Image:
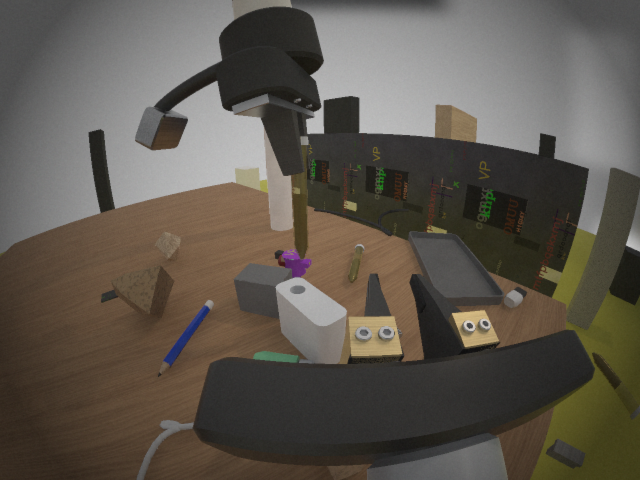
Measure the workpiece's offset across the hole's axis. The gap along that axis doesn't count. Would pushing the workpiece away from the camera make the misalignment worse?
Yes

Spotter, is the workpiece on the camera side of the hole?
No

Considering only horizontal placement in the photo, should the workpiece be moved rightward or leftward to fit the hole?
It should be moved leftward.

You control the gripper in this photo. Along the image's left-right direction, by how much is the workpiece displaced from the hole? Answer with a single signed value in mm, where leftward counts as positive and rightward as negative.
-5.2 mm
